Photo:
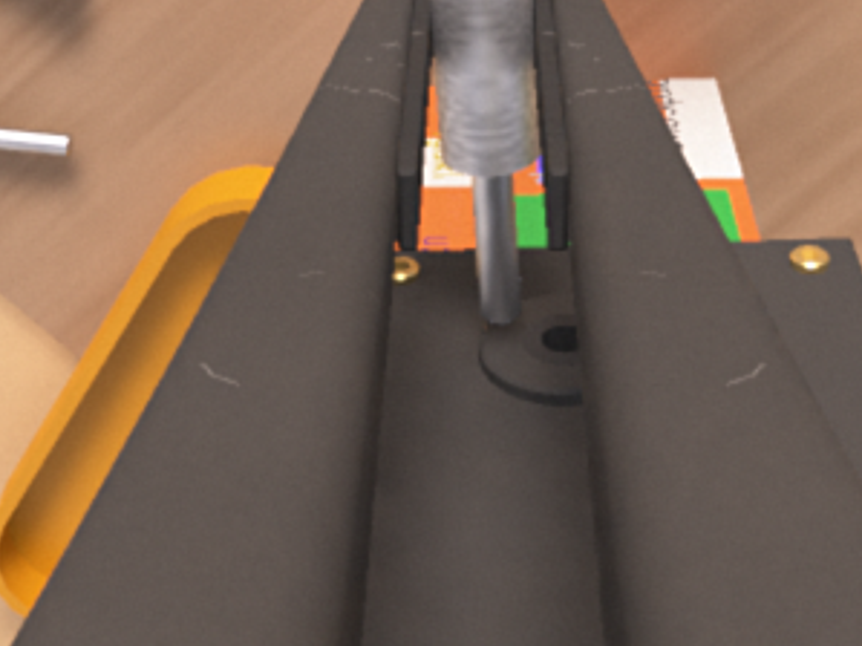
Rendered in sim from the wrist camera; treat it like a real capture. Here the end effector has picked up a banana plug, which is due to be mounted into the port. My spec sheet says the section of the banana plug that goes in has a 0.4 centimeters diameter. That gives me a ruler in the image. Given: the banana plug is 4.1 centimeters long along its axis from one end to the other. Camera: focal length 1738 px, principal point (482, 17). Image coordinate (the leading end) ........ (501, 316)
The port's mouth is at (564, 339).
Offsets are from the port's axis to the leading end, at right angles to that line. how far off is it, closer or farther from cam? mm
farther, 0.8 mm
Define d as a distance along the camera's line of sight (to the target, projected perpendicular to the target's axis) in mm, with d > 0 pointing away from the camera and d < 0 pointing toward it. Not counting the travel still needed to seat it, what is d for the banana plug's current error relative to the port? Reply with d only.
0.8
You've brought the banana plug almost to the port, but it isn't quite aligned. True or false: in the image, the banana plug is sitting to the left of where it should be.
True
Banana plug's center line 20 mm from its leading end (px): (489, 133)
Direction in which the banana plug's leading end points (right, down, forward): [0.06, 0.91, 0.41]
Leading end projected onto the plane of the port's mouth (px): (501, 335)
